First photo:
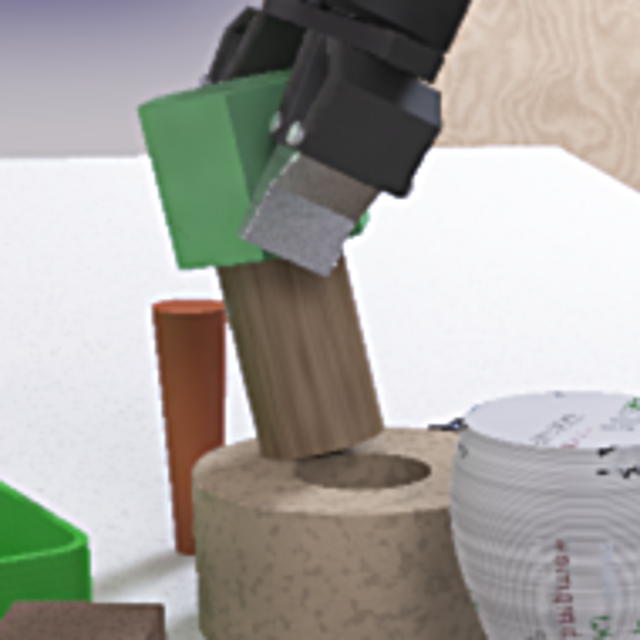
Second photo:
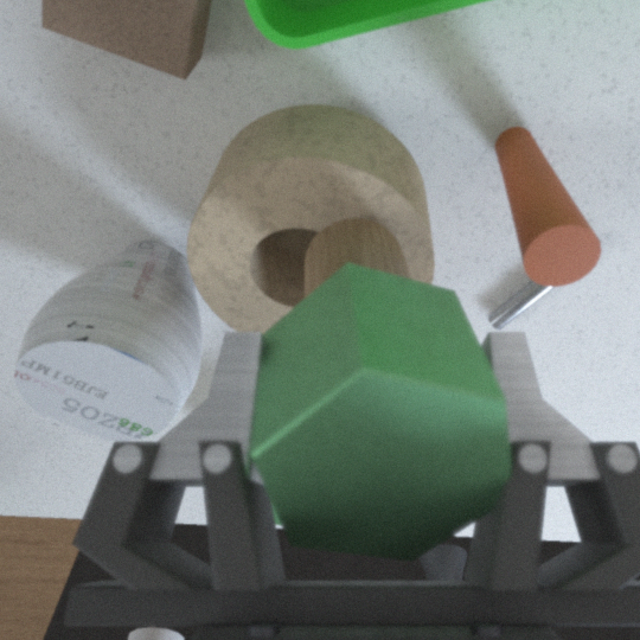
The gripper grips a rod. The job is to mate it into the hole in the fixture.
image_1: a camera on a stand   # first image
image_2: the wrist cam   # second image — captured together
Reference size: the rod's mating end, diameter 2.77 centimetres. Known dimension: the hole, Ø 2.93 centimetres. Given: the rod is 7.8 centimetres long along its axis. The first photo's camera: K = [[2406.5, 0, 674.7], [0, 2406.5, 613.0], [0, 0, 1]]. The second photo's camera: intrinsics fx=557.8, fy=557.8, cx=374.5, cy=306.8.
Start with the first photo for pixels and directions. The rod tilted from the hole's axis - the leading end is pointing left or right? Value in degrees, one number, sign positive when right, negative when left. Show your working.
Leading end at (323, 440)
50 mm back along its center line: (269, 214)
If it were straight, that would be at (316, 211)
The difference has a component of 47.7 px left
At about 4.79 px/mm, that's 47.7 / 4.79 = 10.0 mm
Its rear end leans asin(10.0 / 50) = 12° that way, so its leading end points right
=> 12
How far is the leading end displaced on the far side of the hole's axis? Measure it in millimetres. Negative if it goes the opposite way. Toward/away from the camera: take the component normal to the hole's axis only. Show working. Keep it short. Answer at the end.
The first photo: leading end at (323, 440), hole at (363, 471)
The second photo: leading end at (354, 264), hole at (300, 270)
Let g be the gap along the axis, d the offset away from the first photo's camera, and s the offset to the right in the first photo
s ≈ -8.3 mm
In the first photo it looks 6.7 mm out along the axis: 0.96 g + 0.27 d = 6.7
In the second photo it looks 14.5 mm across the axis (right is positive): 1.0 d - 0.04 s = 14.5
Solving: g = 3.0 mm, d = 14.2 mm
=> 14.2
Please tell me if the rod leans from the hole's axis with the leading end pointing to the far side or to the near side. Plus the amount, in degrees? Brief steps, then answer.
If it were straight, the rod would be seen about 75° from end-on
It's seen about 79° from end-on
Its rear end leans 79 - 75 = 4° to the far side, so its leading end points to the near side
=> 4° to the near side
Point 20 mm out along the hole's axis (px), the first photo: (360, 379)
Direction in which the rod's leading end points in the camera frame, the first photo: [0.19, 0.94, 0.29]
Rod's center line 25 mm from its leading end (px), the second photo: (362, 310)
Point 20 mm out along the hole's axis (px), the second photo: (292, 317)
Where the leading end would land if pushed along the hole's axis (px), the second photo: (354, 258)
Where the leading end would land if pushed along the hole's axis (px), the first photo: (323, 454)
